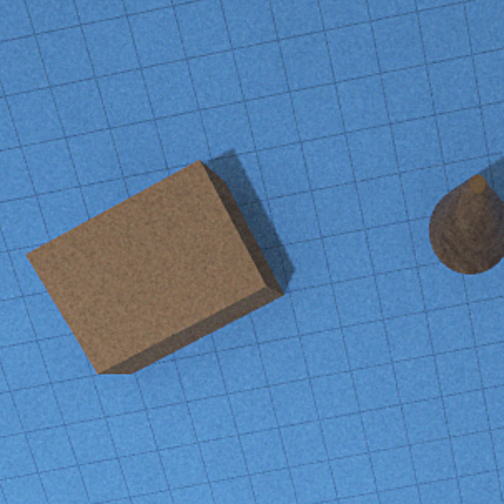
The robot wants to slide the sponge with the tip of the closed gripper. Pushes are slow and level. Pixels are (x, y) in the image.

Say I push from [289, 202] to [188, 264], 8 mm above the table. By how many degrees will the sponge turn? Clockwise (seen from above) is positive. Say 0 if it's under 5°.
0

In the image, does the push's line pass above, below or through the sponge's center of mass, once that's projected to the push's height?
Through it

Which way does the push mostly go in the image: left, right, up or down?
left
